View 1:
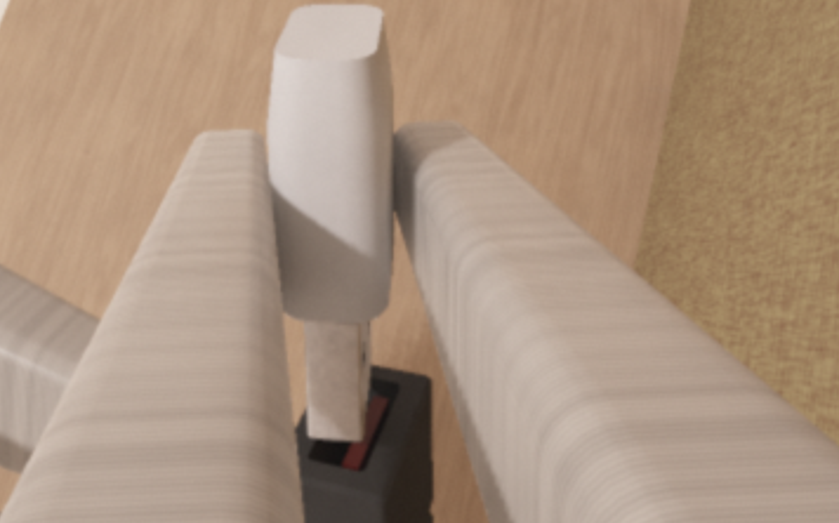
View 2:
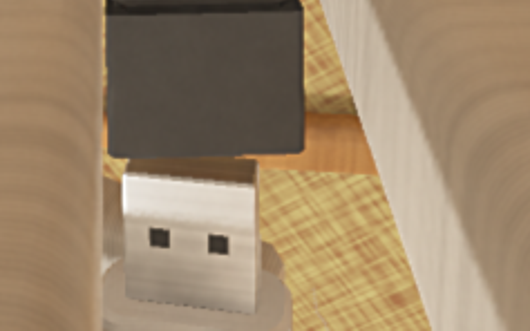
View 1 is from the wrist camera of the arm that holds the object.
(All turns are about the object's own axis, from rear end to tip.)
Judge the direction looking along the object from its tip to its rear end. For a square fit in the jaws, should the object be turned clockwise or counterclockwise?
clockwise
